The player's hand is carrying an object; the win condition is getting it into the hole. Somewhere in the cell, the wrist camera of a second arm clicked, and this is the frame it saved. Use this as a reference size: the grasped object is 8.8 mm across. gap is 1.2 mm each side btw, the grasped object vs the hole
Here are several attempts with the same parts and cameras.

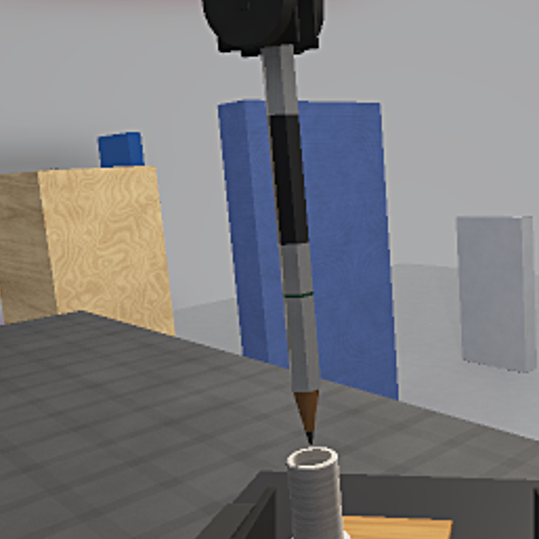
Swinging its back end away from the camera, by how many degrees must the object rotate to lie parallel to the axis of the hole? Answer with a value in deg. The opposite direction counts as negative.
0

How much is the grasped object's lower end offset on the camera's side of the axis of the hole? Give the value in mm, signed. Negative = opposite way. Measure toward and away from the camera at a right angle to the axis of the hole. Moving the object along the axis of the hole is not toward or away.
0.0

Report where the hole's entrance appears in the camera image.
(311, 457)

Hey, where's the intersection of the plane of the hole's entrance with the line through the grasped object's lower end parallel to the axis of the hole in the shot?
(311, 457)

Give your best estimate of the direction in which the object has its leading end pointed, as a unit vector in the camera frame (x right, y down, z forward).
[0.06, 0.98, 0.17]

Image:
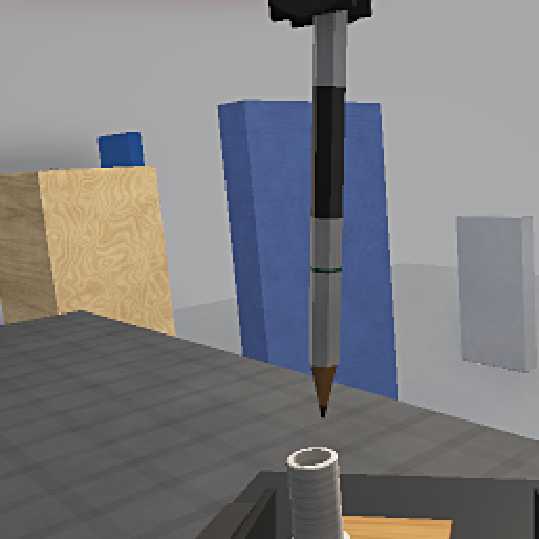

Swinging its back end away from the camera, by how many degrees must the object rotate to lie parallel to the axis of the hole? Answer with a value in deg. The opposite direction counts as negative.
4

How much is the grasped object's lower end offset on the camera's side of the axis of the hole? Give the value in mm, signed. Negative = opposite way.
-1.5

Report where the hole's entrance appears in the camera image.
(311, 457)

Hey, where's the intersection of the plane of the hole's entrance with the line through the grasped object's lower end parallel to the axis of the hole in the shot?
(325, 453)

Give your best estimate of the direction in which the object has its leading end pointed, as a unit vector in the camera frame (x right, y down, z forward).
[-0.04, 0.98, 0.22]

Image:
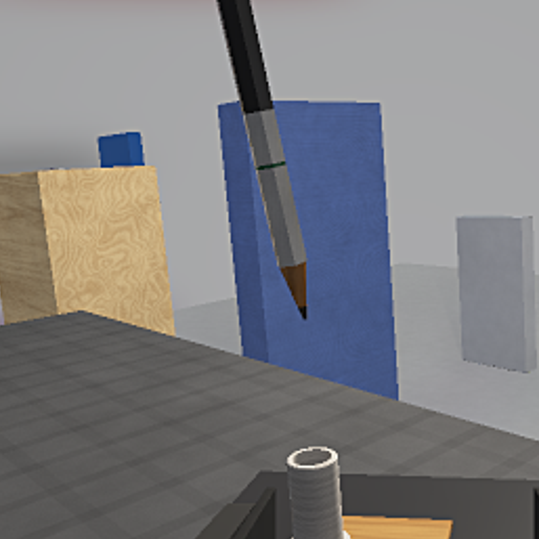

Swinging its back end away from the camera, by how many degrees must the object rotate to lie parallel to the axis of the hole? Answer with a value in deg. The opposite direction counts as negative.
4

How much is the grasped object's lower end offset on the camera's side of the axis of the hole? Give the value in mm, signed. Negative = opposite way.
-3.5

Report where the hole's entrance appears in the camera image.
(311, 457)

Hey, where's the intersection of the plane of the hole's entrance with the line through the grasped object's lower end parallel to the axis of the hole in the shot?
(316, 451)

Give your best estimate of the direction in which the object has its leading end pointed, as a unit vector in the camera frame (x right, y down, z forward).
[0.18, 0.95, 0.25]

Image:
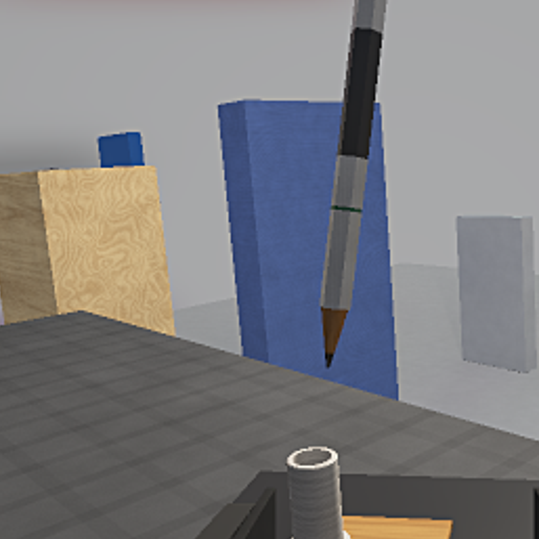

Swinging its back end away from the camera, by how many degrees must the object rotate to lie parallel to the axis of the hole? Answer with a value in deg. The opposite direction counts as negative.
-5

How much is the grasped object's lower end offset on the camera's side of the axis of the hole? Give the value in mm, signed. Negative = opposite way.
3.4

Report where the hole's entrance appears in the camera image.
(311, 457)

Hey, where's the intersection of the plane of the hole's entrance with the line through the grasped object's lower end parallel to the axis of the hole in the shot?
(335, 459)

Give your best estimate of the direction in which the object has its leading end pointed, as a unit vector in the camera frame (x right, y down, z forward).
[-0.12, 0.99, 0.05]

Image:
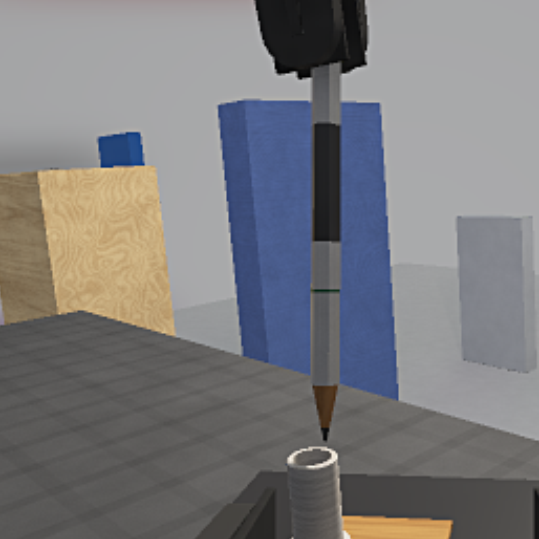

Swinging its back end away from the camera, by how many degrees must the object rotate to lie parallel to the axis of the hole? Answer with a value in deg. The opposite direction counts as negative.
-9

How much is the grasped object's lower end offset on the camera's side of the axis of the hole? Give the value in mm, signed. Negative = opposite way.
-2.9

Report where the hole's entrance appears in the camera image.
(311, 457)

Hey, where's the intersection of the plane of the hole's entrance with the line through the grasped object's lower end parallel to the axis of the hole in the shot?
(326, 451)

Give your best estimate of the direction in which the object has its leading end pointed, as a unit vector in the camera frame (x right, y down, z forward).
[0.00, 1.00, 0.00]

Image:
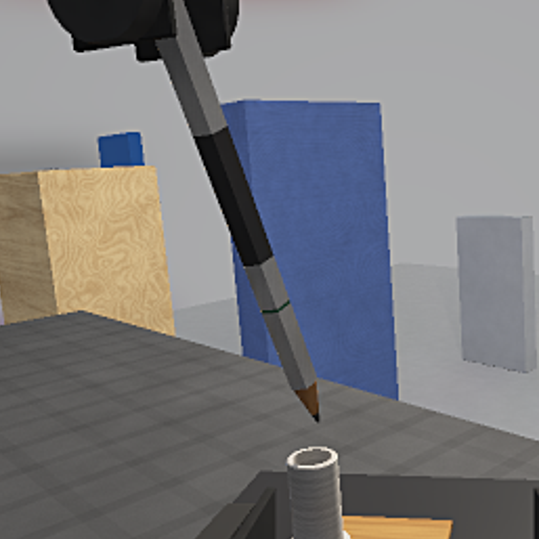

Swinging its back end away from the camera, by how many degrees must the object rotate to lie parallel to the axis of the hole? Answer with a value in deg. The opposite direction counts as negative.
23

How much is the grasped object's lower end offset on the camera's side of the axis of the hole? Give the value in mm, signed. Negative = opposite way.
-4.1

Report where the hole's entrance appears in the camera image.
(311, 457)

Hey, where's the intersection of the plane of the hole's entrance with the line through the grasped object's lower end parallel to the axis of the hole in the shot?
(320, 450)

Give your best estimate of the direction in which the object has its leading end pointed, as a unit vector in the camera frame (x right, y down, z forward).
[0.19, 0.81, 0.55]

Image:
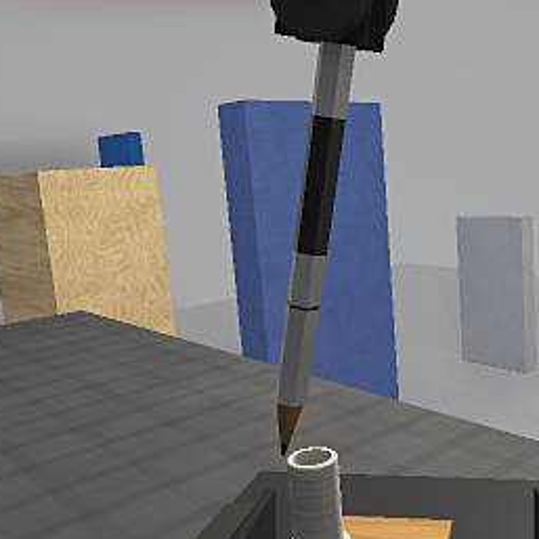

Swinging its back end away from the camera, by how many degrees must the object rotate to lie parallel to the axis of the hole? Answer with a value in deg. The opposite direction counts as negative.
7

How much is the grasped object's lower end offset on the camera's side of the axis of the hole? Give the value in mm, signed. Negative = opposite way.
6.5

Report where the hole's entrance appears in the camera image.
(311, 457)

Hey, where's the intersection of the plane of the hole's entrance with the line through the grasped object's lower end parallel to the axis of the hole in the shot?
(284, 470)

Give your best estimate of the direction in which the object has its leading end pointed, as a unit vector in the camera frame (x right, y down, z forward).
[-0.16, 0.96, 0.25]

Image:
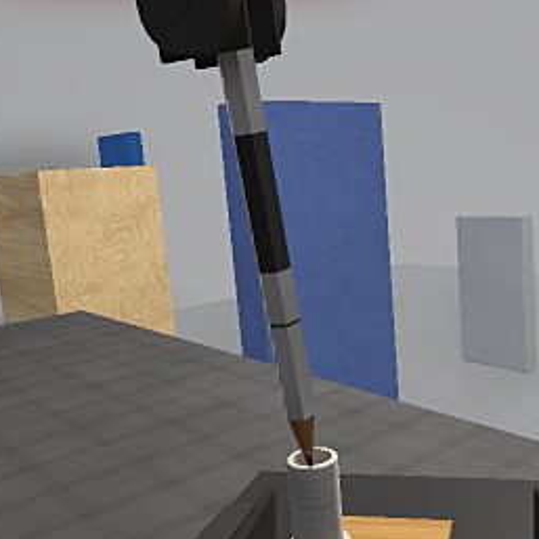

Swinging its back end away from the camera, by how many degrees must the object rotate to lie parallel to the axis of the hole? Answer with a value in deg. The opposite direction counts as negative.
8

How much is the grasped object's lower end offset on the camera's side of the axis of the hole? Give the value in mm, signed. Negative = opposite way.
6.7

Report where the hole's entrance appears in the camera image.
(311, 457)

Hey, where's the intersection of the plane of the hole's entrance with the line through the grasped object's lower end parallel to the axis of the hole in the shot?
(310, 467)

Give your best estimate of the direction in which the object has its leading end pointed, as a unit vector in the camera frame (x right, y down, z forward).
[0.12, 0.94, 0.31]
